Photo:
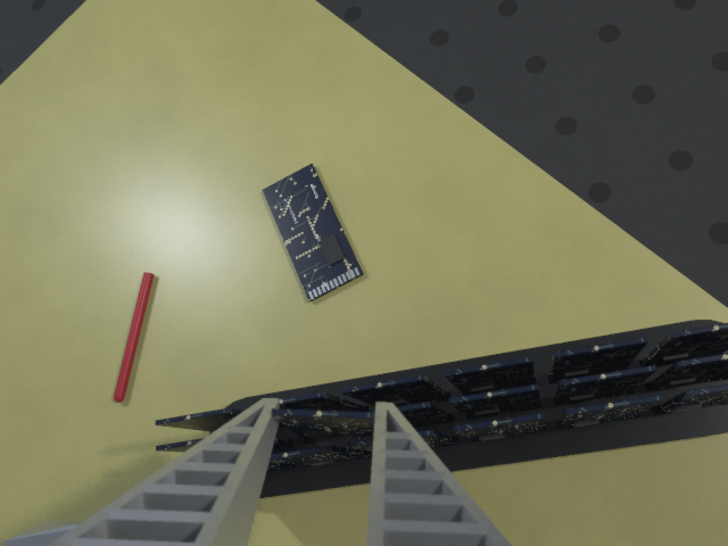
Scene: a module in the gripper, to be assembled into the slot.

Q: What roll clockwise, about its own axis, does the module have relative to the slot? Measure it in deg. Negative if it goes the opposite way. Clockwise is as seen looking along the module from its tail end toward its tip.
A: 9.4

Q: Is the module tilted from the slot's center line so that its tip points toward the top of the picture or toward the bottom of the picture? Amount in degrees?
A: 4.5° down

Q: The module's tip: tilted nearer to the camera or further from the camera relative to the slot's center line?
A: further

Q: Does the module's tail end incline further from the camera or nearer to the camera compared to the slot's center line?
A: nearer

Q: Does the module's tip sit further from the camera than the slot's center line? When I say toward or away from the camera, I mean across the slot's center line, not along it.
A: no

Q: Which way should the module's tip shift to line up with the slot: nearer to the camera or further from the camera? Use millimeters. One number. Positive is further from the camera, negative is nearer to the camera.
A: 9.9

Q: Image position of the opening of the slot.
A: (337, 435)

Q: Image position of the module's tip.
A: (338, 435)

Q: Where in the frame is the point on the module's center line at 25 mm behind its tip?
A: (332, 428)

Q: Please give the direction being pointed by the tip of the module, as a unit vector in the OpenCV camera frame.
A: [0.02, 0.33, 0.94]

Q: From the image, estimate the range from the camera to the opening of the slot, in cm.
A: 25.6 cm

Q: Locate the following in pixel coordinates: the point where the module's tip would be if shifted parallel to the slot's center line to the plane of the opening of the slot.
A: (361, 439)
